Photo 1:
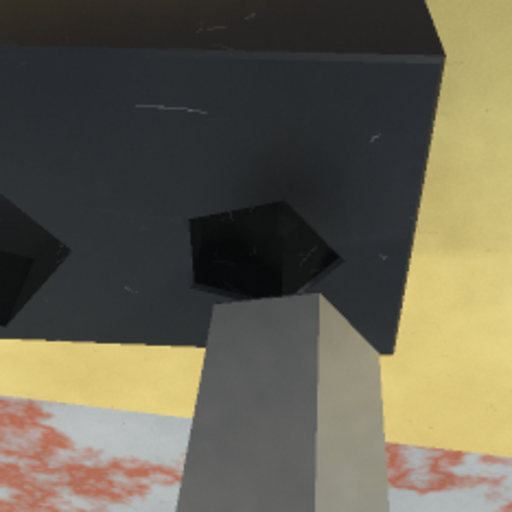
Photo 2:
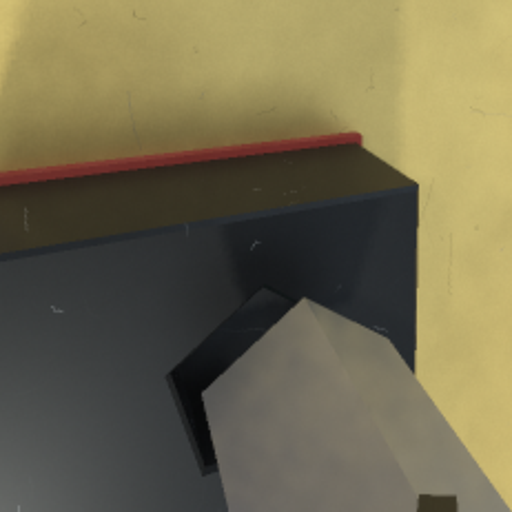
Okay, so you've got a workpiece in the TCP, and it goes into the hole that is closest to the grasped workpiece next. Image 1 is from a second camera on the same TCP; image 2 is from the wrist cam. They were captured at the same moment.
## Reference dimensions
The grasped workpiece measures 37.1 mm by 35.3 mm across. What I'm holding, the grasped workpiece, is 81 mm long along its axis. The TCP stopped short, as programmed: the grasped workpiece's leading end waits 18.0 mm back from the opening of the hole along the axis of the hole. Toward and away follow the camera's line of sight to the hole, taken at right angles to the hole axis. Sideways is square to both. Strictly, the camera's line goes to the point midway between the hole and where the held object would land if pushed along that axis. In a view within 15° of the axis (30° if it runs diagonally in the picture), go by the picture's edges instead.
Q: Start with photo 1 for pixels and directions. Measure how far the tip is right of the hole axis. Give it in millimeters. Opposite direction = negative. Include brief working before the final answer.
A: Tip at (288, 339), hole at (257, 258)
Gap along the axis ≈ 18.0 mm
Pushed straight in, it lands at (289, 266)
Its miss has a component of 32.2 px right
Scale that way ≈ 4.11 px/mm
Offset = 32.2 / 4.11 = 7.8 mm
Answer: +7.8
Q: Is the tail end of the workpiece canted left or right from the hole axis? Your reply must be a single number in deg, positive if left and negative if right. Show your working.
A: Tip at (288, 339)
20 mm back along its center line: (281, 443)
If it were straight, that would be at (287, 443)
The difference has a component of 6.3 px left
At about 5.29 px/mm, that's 6.3 / 5.29 = 1.2 mm
Its tail end leans asin(1.2 / 20) = 3° that way, so its tip points right
Answer: +3
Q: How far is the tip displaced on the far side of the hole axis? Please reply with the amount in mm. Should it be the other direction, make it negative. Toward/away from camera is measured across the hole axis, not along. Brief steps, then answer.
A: Photo 1: tip at (288, 339), hole at (257, 258)
Photo 2: tip at (298, 389), hole at (262, 378)
Let g be the gap along the axis, d the offset away from photo 1's camera, and s the offset to the right in photo 1
s ≈ 7.8 mm
In photo 1 it looks 15.7 mm out along the axis: 0.8 g + 0.6 d - 0.02 s = 15.7
In photo 2 it looks 5.2 mm across the axis (right is positive): 0.93 d + 0.37 s = 5.2
Solving: g = 18.0 mm, d = 2.5 mm
Answer: +2.5
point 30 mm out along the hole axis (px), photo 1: (249, 389)
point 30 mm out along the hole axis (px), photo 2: (303, 478)
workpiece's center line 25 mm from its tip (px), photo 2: (344, 492)
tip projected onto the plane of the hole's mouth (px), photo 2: (275, 340)
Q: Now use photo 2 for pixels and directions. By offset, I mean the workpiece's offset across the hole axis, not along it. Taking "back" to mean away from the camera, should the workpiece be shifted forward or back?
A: back
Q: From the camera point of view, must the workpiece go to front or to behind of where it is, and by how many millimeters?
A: To behind, 6.2 mm
